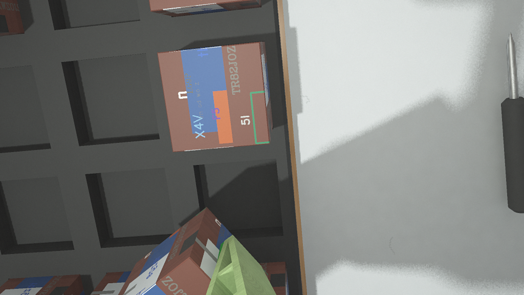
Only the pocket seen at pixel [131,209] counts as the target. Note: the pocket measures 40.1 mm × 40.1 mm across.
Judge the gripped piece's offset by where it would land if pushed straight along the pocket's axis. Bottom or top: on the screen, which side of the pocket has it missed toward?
bottom
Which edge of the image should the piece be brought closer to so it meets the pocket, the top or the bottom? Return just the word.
top
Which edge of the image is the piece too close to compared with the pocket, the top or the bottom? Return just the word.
bottom
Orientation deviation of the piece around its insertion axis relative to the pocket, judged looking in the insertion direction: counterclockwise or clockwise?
counterclockwise
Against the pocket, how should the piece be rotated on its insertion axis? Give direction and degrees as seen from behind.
Clockwise 33.8°
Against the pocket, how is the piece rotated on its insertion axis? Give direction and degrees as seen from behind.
Anticlockwise 33.8°
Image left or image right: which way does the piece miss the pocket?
Image right
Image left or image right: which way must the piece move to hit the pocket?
Image left
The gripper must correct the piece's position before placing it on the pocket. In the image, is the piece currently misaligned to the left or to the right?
To the right
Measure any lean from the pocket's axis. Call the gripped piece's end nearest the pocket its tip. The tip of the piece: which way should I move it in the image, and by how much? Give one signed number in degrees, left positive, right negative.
-3.2°
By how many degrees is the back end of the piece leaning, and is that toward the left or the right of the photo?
3.2°, toward the right.
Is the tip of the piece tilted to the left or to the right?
The tip is tilted to the left.
